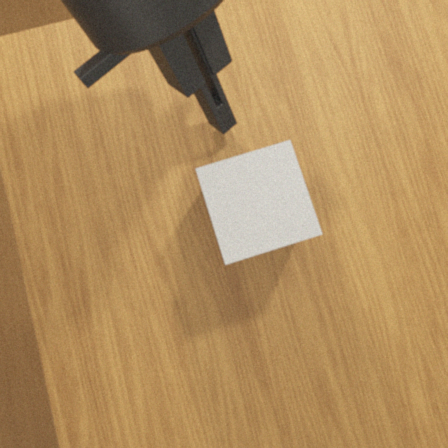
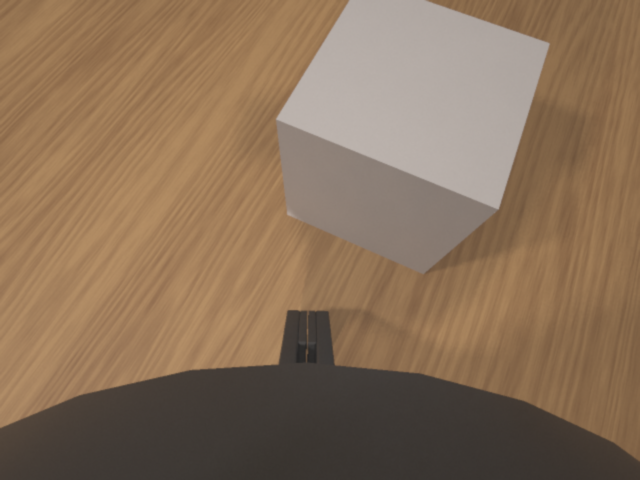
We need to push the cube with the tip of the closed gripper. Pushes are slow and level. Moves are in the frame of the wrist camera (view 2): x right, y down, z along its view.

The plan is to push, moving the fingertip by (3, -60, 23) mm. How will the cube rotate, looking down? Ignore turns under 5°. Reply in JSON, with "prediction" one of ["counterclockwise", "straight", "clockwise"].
{"prediction": "clockwise"}

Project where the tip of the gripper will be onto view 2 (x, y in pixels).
(317, 164)

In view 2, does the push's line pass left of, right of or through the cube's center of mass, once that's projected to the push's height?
Left of it
